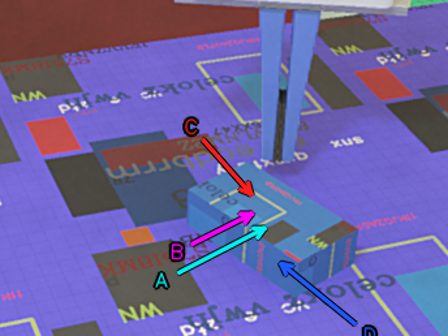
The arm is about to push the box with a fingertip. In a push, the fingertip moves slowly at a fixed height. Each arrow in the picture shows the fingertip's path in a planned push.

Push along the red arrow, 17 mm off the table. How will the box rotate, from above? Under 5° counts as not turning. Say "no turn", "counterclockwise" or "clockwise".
no turn
